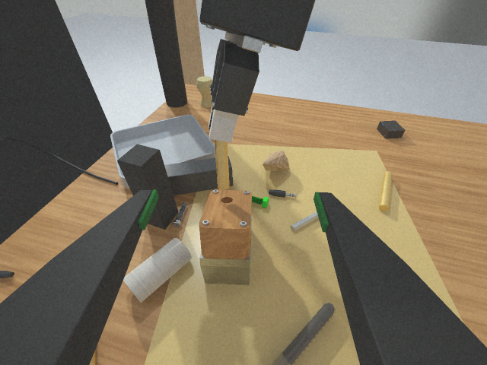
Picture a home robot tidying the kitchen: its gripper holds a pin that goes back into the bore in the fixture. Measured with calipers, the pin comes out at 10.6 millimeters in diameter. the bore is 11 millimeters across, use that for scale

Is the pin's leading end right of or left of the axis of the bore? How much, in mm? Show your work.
Tip at [223, 187], bore at [226, 200]
Gap along the axis ≈ 13.6 mm
Pushed straight in, it lands at [224, 200]
Its miss has a component of 2.8 px left
Scale that way ≈ 1.09 px/mm
Offset = 2.8 / 1.09 = 2.6 mm
Answer: 2.6 mm left
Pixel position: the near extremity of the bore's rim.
[226, 203]
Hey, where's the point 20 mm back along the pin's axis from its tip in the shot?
[222, 166]
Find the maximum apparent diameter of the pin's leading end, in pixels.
12
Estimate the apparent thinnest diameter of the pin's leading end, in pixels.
5
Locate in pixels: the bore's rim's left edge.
[220, 200]
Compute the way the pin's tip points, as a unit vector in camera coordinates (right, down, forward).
[0.01, 0.93, 0.38]
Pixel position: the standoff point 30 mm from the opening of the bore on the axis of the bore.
[226, 170]
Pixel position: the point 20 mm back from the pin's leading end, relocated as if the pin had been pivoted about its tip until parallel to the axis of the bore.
[223, 167]
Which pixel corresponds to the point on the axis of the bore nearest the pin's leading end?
[226, 187]
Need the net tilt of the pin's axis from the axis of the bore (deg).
5
